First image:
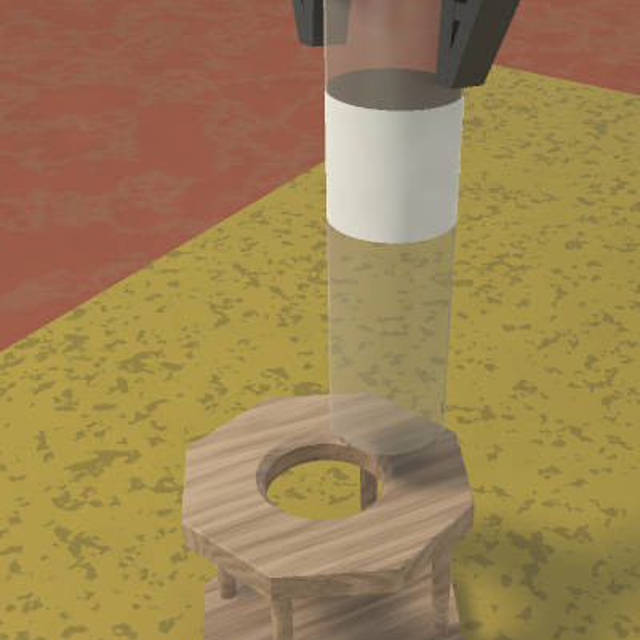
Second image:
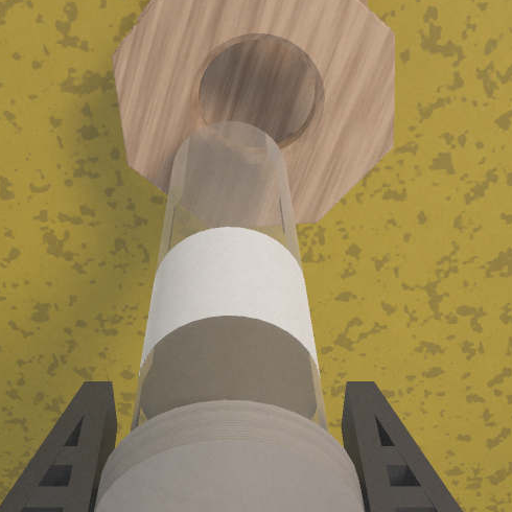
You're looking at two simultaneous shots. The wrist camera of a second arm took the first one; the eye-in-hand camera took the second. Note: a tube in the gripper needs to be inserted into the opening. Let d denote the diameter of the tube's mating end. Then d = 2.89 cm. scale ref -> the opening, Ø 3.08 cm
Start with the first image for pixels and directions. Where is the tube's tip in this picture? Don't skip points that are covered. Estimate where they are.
(387, 424)

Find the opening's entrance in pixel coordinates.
(324, 474)

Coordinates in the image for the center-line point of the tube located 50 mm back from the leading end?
(391, 242)

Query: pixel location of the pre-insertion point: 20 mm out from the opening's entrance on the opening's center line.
(322, 410)

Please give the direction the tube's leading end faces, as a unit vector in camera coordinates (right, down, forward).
[-0.03, 0.82, 0.58]

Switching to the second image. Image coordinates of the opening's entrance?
(257, 101)

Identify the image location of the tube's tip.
(229, 173)

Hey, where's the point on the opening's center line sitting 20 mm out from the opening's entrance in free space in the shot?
(258, 125)

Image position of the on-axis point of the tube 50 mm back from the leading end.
(229, 276)

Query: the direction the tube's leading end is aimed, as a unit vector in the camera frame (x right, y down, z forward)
[0.00, -0.47, 0.88]

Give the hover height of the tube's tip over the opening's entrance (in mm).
11.0 mm

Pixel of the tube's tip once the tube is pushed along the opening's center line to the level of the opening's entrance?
(230, 157)

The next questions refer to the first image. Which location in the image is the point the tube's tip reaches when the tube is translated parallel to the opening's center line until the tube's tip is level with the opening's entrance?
(387, 458)

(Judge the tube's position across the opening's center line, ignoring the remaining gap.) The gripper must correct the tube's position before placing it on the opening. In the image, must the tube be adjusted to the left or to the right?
To the left

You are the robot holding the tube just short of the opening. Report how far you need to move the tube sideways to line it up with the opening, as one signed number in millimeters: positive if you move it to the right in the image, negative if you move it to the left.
-16.1 mm

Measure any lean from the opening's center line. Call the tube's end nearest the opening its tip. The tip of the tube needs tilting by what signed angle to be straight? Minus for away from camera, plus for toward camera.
-2.5°

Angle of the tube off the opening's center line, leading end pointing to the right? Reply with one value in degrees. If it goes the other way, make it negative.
-0.6

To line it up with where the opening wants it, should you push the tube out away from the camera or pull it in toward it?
Pull in

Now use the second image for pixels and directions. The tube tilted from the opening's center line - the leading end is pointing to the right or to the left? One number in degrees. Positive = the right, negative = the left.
-1.4
